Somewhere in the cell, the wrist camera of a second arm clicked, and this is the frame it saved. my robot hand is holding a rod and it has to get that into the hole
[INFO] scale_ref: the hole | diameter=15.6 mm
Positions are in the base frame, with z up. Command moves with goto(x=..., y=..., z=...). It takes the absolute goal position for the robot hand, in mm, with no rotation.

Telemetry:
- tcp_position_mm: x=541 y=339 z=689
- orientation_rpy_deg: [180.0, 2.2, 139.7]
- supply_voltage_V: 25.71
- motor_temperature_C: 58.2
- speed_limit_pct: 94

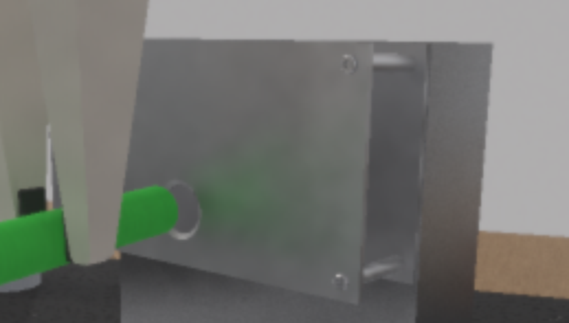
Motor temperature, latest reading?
58.2 C
